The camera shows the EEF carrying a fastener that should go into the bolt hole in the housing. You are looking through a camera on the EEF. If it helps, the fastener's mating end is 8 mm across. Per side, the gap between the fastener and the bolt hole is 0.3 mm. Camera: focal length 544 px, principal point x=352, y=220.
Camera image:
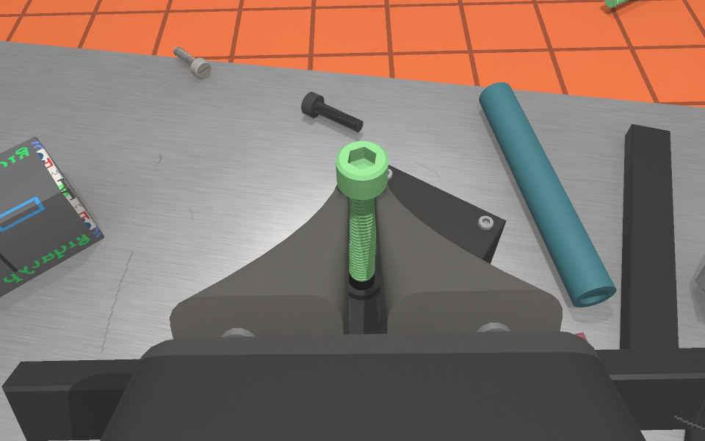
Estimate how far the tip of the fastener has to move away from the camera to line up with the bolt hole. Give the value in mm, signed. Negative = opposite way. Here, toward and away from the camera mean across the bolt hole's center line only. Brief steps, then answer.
Tip at x=361, y=270, bolt hole at x=361, y=278
Gap along the axis ≈ 6.6 mm
Pushed straight in, it lands at x=362, y=281
Its miss has a component of 2.8 px closer to the camera
Scale that way ≈ 2.77 px/mm
Offset = 2.8 / 2.77 = 1.0 mm
Answer: 1.0
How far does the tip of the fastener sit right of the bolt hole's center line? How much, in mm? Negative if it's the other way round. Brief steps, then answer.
Tip at x=361, y=270, bolt hole at x=361, y=278
Gap along the axis ≈ 6.6 mm
Pushed straight in, it lands at x=362, y=281
Its miss has a component of 0.4 px right
Scale that way ≈ 3.14 px/mm
Offset = 0.4 / 3.14 = 0.1 mm
Answer: 0.1
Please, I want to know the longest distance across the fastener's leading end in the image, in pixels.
25
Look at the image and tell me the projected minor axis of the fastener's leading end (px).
21
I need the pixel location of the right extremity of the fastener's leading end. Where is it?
x=374, y=270
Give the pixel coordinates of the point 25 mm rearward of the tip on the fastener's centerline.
x=362, y=223
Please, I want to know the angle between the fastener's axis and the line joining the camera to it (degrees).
30
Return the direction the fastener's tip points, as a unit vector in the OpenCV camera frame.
[0.01, 0.58, 0.81]
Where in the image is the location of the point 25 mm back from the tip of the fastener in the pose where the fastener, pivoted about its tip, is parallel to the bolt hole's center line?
x=361, y=225
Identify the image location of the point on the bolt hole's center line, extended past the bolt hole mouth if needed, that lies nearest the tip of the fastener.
x=361, y=268
